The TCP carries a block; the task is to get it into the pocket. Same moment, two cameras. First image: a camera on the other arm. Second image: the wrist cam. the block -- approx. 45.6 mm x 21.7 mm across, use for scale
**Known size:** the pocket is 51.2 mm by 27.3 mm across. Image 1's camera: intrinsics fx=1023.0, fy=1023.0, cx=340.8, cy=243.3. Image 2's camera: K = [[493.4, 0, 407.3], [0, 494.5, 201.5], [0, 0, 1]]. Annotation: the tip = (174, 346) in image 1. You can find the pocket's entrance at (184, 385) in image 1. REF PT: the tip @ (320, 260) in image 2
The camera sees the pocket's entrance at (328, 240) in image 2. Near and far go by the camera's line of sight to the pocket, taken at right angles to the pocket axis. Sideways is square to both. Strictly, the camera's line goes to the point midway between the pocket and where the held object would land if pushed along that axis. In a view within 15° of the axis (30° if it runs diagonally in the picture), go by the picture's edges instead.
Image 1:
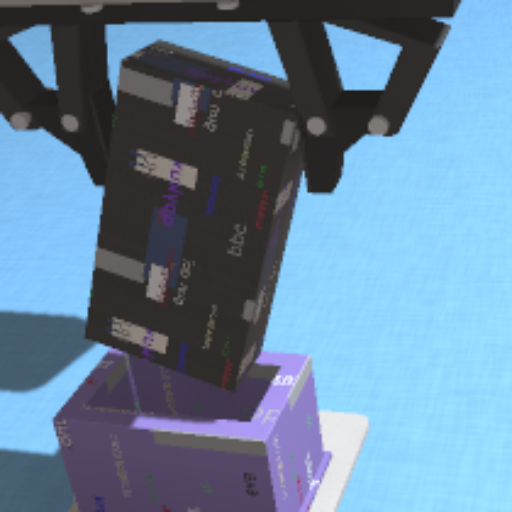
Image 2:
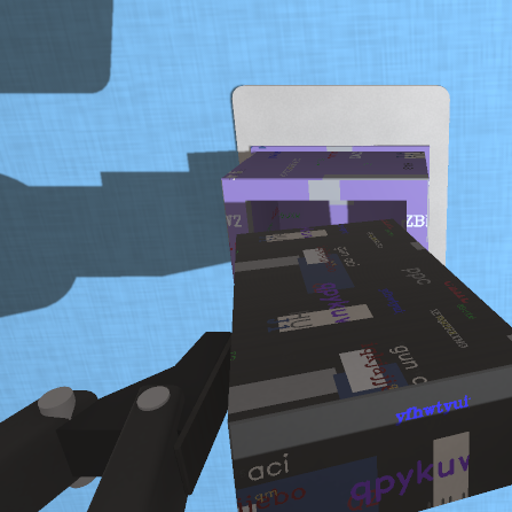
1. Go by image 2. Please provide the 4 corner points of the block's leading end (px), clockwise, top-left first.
(236, 234), (392, 218), (394, 284), (243, 305)

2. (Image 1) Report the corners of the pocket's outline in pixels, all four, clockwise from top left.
(127, 352), (281, 365), (249, 422), (85, 405)

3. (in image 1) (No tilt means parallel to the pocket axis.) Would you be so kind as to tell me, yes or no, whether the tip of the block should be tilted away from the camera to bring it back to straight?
No

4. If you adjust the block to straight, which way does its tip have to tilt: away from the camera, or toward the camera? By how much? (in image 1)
Toward the camera, 5 degrees

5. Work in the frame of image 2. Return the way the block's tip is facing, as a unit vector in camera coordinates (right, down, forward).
[-0.31, -0.22, 0.92]

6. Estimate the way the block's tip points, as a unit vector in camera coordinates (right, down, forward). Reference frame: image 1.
[-0.22, 0.86, 0.46]

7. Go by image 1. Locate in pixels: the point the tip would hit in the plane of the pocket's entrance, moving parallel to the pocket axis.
(182, 386)

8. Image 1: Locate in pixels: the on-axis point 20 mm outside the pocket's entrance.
(172, 328)

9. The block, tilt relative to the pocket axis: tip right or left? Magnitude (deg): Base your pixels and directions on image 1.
18° left

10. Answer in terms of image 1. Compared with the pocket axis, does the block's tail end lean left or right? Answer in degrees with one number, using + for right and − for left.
18

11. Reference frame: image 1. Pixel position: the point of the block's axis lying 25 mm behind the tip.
(187, 272)

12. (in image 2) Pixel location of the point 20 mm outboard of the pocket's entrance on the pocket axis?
(317, 267)

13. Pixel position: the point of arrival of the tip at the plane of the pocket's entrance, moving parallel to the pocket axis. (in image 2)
(327, 242)

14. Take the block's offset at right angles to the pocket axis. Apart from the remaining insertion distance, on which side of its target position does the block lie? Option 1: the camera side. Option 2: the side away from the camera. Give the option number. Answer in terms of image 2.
2

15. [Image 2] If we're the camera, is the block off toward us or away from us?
away from us
